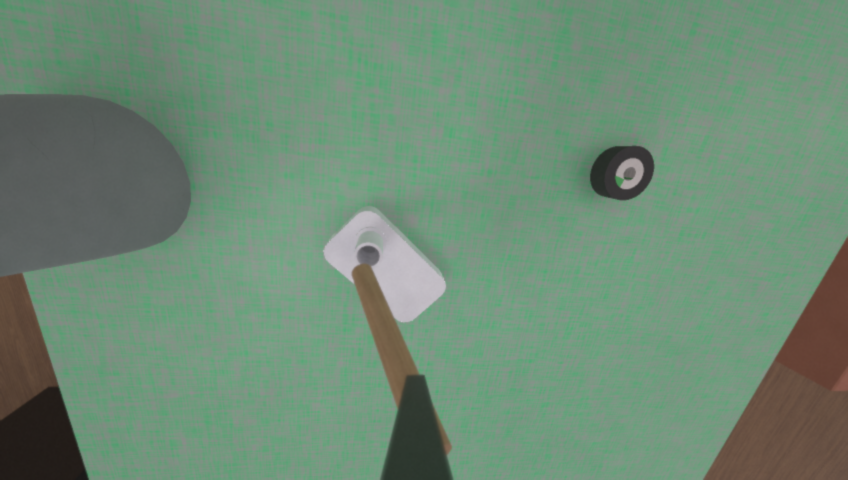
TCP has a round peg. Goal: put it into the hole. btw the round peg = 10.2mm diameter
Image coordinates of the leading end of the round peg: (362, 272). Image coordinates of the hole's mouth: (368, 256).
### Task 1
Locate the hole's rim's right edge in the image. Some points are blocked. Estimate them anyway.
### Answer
(379, 258)
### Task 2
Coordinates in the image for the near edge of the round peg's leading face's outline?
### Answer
(364, 263)
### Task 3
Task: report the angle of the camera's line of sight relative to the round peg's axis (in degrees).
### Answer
40.0°
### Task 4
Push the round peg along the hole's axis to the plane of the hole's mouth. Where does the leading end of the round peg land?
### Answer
(364, 257)
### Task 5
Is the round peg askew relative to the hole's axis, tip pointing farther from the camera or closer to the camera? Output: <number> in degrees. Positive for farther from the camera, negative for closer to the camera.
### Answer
-11.0
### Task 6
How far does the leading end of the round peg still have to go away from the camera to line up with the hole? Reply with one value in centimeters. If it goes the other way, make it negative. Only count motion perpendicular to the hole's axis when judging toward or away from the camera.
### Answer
-0.08
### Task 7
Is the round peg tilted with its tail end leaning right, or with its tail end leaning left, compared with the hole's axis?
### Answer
right
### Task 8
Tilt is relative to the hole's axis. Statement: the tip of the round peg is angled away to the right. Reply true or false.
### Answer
false
